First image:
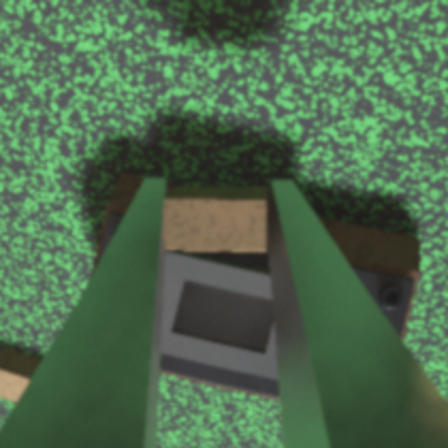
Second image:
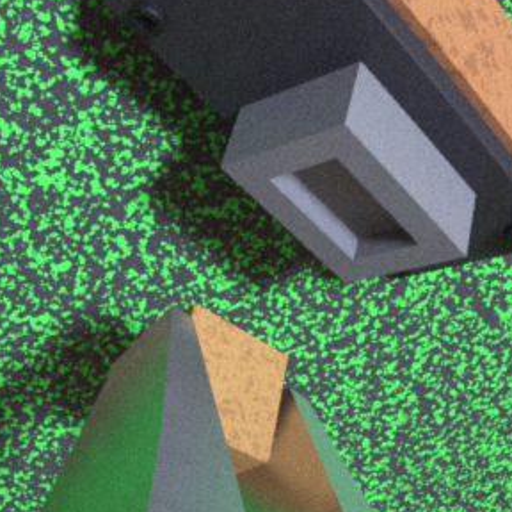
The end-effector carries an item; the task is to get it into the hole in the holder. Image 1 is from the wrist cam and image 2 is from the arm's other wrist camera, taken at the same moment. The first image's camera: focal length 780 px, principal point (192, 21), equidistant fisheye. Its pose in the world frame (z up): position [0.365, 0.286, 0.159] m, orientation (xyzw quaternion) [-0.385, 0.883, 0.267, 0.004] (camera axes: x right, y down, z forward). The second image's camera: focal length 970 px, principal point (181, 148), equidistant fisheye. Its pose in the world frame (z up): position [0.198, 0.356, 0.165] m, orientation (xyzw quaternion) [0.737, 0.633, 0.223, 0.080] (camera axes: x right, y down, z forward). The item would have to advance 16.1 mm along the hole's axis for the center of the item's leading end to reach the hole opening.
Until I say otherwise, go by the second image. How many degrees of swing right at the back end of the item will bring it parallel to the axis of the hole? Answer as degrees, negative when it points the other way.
-5
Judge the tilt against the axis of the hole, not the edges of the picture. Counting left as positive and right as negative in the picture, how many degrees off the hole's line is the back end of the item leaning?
-5°
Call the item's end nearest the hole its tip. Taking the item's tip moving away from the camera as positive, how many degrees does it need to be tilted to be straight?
-5°
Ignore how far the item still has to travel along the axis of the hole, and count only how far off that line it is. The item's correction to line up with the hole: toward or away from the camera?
Toward
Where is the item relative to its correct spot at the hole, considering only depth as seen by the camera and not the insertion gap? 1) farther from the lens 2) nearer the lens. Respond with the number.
1
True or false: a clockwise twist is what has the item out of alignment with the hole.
False
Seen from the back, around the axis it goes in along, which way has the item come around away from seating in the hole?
Counterclockwise
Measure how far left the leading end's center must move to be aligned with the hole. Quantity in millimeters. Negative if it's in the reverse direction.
-13.3
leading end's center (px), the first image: (222, 209)
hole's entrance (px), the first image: (224, 317)
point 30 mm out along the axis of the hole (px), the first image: (218, 341)
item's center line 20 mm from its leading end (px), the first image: (214, 224)
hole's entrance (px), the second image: (345, 212)
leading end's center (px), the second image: (224, 339)
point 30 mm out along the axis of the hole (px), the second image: (301, 379)
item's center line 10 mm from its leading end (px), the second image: (213, 389)
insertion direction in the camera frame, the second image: [0.30, -0.75, 0.58]
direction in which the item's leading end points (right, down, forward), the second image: [0.21, -0.72, 0.66]
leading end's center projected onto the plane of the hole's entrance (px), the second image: (249, 262)
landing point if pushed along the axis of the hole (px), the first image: (225, 207)
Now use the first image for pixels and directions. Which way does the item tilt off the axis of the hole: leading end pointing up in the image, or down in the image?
up
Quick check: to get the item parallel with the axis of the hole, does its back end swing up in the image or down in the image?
up
